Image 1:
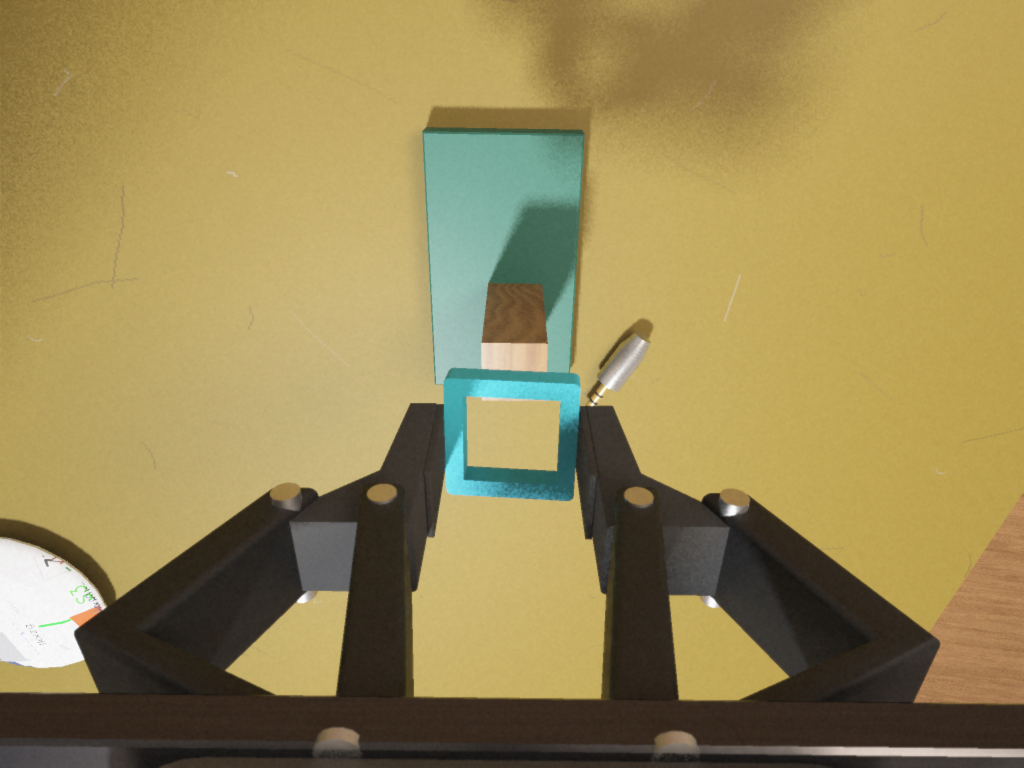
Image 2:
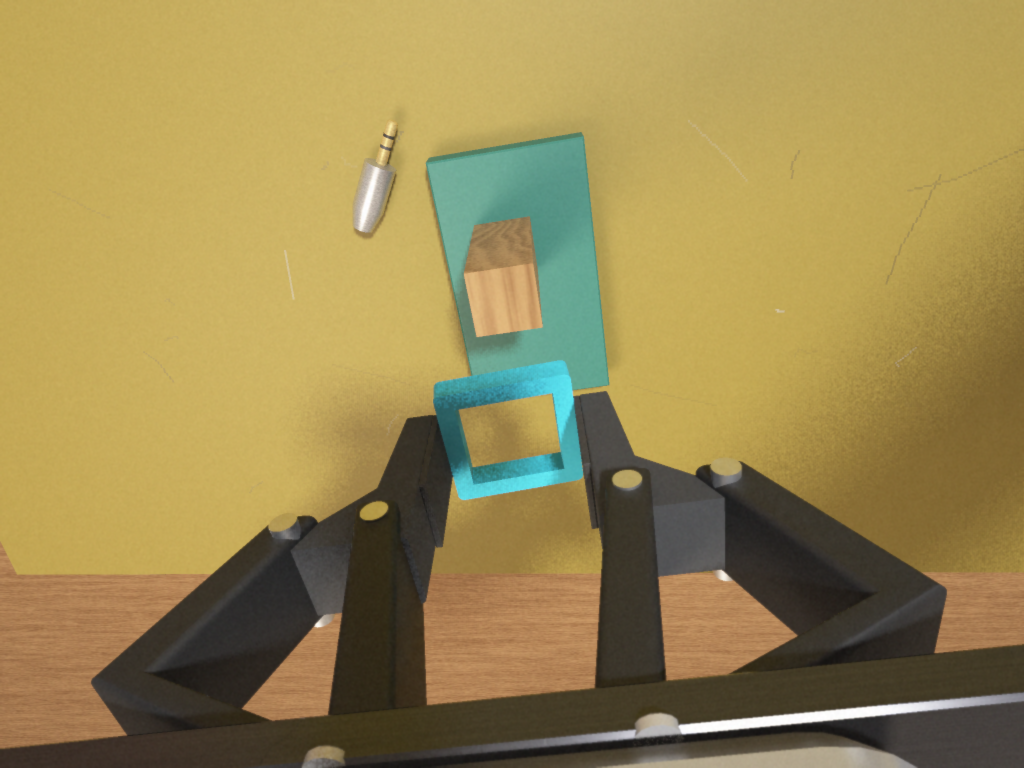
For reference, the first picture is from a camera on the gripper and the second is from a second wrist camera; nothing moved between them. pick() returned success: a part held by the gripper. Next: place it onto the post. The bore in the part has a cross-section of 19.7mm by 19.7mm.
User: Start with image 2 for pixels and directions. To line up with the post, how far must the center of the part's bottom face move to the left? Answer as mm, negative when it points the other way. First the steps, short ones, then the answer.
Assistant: Leading end at x=509, y=424, post at x=504, y=301
Gap along the axis ≈ 45.5 mm
Pushed straight on, it lands at x=511, y=335
Its miss has a component of 8.3 px to the right
Scale that way ≈ 3.71 px/mm
Offset = 8.3 / 3.71 = 2.2 mm
Answer: 2.2
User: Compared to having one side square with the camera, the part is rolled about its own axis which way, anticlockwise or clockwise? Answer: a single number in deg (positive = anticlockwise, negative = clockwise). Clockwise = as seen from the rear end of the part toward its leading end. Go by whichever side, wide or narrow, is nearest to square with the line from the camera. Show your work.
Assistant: Across its leading end, its midline runs from x=446, y=435 to x=572, y=412
Square to the camera, that would run from x=445, y=432 to x=573, y=415
So it's rolled about 3° anticlockwise
Answer: 3
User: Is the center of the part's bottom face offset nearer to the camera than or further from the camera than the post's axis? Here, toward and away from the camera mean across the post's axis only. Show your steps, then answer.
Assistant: Image 2: leading end at x=509, y=424, post at x=504, y=301
Image 1: leading end at x=512, y=428, post at x=514, y=372
Let g be the gap along the axis, d the offset away from image 2's camera, and s the offset to the right in image 2
s ≈ 2.2 mm
In image 2 it looks 25.8 mm out along the axis: 0.36 g + 0.93 d - 0.02 s = 25.8
In image 1 it looks 11.9 mm out along the axis: 0.46 g - 0.87 d - 0.18 s = 11.9
Solving: g = 45.8 mm, d = 10.1 mm
Answer: Further
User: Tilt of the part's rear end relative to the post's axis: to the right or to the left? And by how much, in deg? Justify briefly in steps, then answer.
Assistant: Leading end at x=509, y=424
10 mm back along its center line: x=513, y=453
If it were straight, that would be at x=509, y=450
The difference has a component of 4.4 px to the right
At about 5.01 px/mm, that's 4.4 / 5.01 = 0.9 mm
Its rear end leans asin(0.9 / 10) = 5° that way, so its leading end points to the left
Answer: 5° right
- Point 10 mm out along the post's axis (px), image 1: x=514, y=389
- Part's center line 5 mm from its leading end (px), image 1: x=510, y=439
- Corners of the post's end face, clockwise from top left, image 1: x=481, y=342, x=547, y=343, x=545, y=401, x=482, y=400
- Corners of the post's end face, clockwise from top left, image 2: x=463, y=273, x=533, y=263, x=542, y=327, x=476, y=337
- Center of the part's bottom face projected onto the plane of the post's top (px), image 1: x=513, y=339
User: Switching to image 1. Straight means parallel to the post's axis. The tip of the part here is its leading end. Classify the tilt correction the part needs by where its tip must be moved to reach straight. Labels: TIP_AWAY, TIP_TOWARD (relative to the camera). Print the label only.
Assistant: TIP_TOWARD
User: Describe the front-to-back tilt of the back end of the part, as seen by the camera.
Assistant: Leaning toward the camera
